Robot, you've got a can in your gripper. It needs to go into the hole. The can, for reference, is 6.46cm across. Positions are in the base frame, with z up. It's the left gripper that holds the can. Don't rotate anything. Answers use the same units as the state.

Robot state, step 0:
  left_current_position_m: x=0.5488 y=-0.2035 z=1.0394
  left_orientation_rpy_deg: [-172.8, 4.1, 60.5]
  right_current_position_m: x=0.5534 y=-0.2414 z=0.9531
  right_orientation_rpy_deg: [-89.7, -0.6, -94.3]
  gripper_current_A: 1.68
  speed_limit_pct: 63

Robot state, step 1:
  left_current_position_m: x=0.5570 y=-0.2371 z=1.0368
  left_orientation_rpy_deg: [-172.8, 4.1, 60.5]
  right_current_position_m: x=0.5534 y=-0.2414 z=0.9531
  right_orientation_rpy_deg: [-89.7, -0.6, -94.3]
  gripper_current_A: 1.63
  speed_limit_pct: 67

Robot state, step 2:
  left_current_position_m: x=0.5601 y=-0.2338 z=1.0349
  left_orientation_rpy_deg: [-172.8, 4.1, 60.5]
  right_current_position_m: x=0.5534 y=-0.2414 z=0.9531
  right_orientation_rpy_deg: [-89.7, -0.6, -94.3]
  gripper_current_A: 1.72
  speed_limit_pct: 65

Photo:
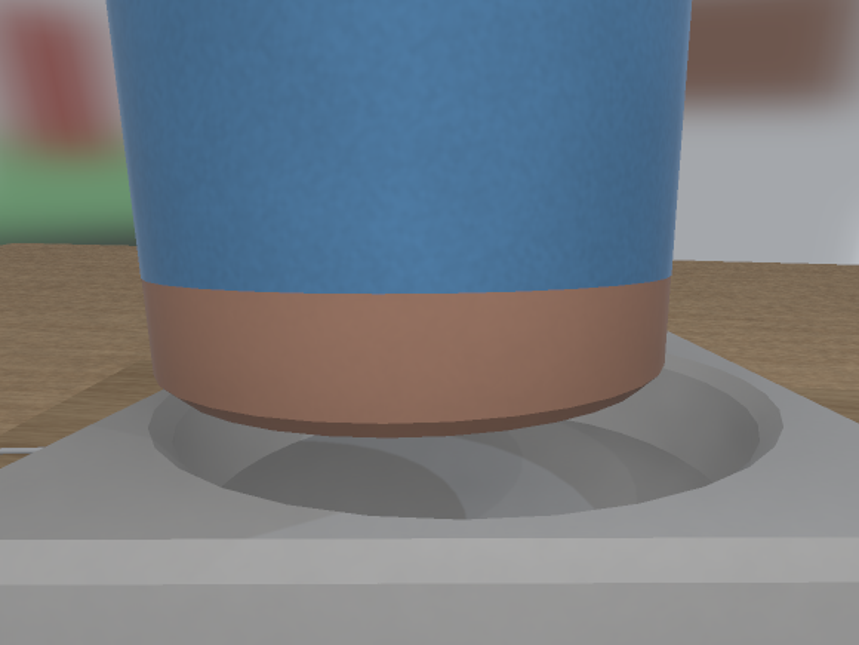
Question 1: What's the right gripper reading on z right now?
0.9531 m
